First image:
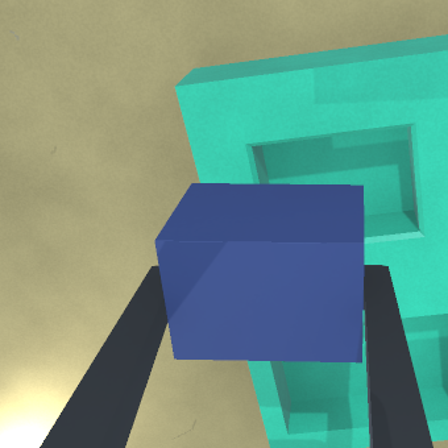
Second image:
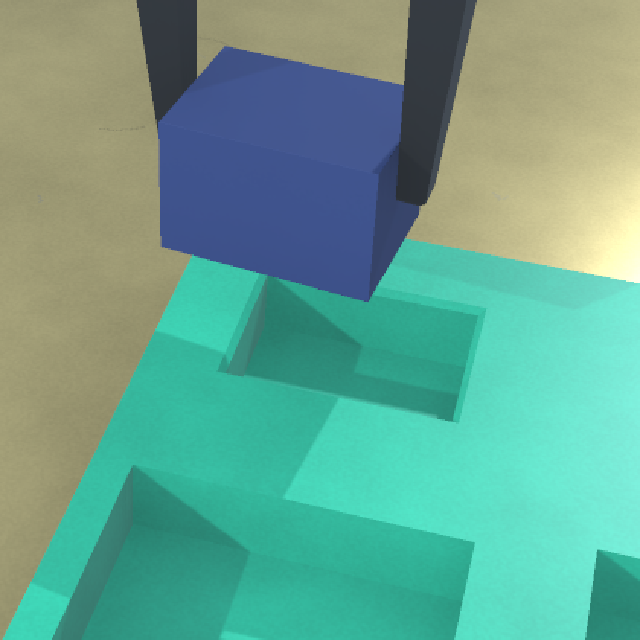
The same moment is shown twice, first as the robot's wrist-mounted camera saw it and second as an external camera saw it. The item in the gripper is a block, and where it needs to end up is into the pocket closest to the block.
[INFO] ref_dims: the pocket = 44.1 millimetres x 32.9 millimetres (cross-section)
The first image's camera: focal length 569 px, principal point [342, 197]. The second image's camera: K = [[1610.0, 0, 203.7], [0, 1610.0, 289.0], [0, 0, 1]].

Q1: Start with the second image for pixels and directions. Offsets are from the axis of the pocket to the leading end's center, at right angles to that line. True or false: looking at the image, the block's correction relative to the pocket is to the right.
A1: True
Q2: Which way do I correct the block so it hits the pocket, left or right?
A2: right
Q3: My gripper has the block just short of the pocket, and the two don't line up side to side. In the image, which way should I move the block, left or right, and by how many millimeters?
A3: Right, 14 mm
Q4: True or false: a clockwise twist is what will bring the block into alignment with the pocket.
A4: False
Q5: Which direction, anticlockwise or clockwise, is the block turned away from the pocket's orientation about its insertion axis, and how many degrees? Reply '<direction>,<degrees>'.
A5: clockwise,7.5
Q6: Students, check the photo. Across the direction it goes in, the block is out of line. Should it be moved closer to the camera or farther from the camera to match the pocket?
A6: Closer
